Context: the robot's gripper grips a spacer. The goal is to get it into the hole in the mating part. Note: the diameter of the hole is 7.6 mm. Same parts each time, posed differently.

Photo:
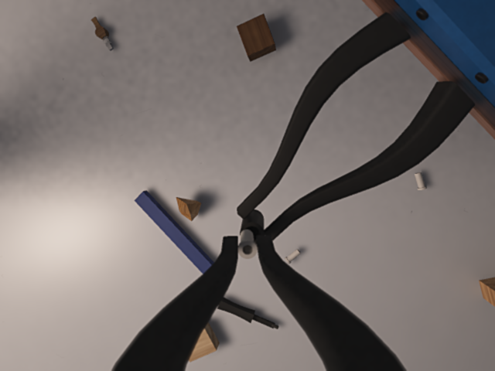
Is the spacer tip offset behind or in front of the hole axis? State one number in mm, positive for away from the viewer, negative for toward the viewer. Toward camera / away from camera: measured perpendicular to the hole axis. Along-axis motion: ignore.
0.3

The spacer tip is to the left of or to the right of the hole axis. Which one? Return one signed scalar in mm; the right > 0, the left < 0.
-2.6
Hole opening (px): (251, 233)
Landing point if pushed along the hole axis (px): (246, 233)

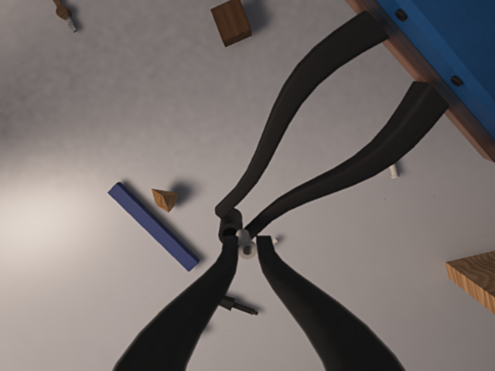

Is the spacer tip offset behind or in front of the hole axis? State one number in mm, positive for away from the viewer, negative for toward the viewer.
-0.4

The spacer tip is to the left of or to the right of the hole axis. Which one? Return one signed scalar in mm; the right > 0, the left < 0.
5.9
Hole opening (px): (230, 235)
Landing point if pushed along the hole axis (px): (242, 234)

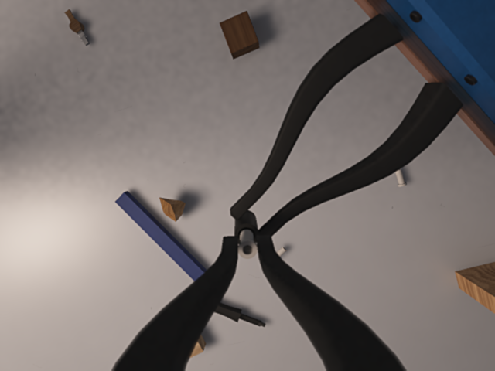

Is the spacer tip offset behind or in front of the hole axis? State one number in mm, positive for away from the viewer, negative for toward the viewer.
0.0

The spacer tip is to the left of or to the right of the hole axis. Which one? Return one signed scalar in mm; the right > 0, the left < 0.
0.0
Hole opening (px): (246, 235)
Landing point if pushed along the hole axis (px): (246, 235)

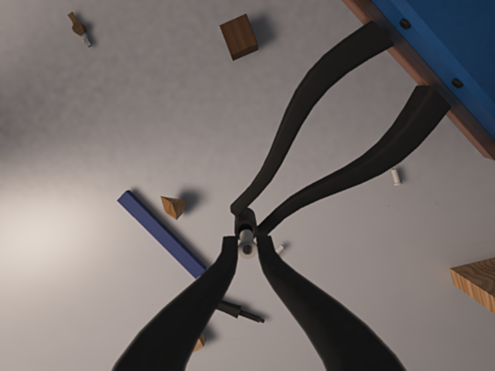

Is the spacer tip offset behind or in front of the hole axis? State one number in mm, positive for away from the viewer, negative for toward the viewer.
-0.5

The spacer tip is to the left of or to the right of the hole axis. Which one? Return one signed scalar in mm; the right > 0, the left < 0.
0.1
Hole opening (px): (246, 231)
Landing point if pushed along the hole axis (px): (246, 230)

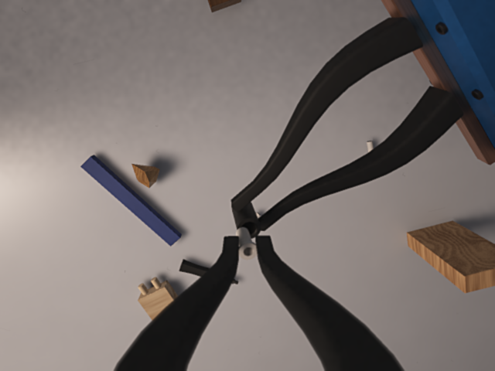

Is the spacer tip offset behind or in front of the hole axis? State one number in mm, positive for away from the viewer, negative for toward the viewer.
-1.2

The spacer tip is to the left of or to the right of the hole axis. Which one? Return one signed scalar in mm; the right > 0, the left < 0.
-4.0
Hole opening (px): (249, 228)
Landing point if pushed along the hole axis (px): (241, 229)

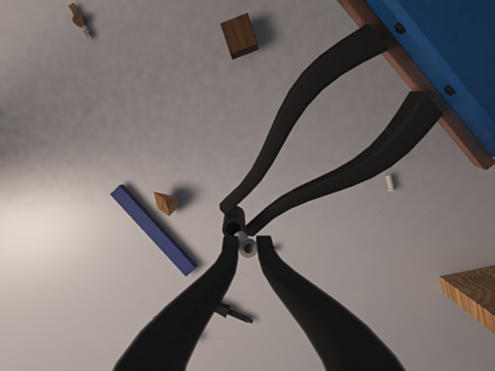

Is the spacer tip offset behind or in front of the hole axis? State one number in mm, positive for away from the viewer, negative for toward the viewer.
1.3

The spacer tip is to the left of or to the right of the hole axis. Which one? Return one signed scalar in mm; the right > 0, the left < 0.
3.3
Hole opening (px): (234, 229)
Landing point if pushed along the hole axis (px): (240, 231)

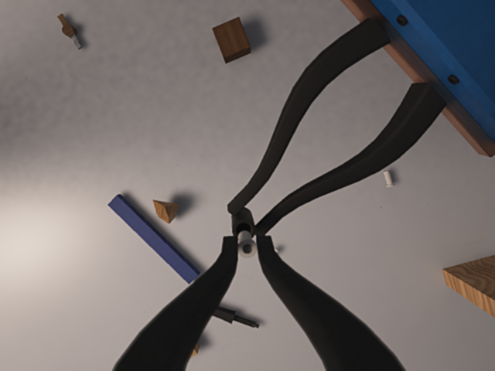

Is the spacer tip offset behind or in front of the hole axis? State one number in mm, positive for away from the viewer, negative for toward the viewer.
1.6
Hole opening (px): (244, 230)
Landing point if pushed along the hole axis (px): (244, 233)

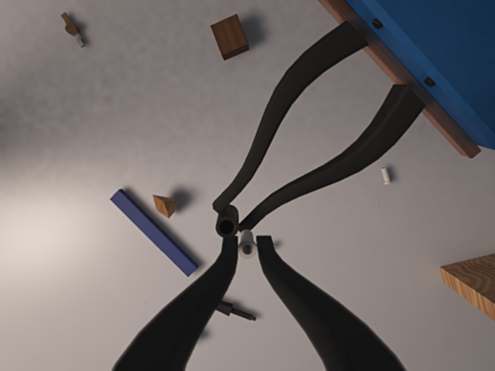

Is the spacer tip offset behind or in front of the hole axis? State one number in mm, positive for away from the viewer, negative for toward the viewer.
0.1

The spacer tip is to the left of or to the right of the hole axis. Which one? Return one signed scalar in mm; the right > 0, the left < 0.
10.2
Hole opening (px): (227, 227)
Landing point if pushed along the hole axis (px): (246, 227)
